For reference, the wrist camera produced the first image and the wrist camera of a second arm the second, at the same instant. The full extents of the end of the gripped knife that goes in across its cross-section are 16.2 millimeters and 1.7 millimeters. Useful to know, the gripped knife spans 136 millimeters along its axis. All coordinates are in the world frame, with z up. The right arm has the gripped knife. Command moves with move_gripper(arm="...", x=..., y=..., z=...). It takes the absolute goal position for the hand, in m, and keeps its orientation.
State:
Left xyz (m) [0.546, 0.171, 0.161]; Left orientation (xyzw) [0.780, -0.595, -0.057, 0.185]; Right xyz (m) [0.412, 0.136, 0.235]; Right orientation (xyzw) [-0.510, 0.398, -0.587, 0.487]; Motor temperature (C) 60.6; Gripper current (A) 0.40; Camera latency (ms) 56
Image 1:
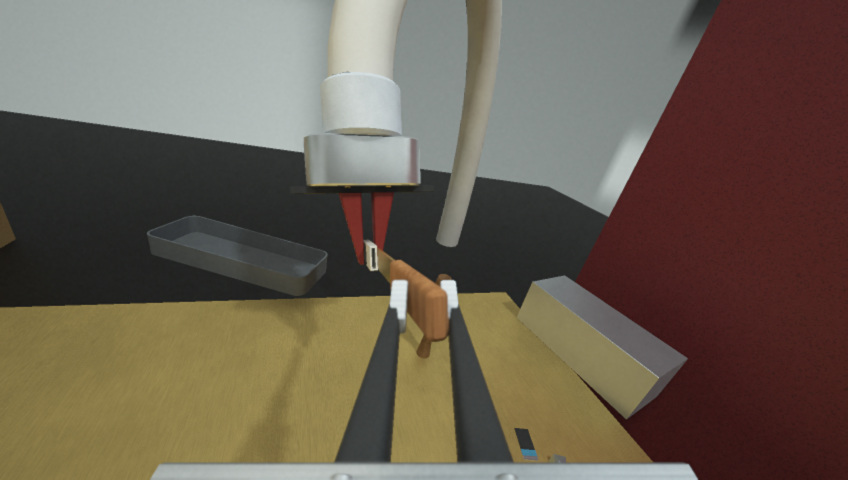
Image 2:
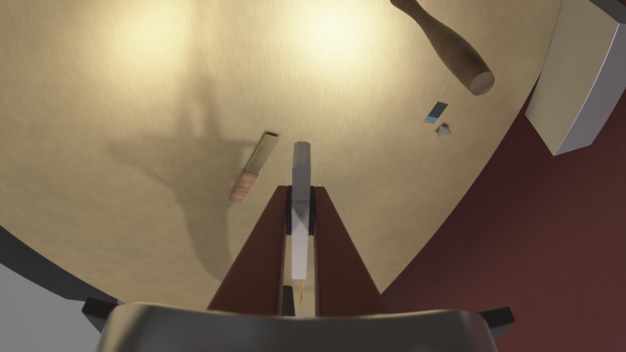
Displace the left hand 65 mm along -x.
move_gripper(arm="left", x=0.481, y=0.171, z=0.161)
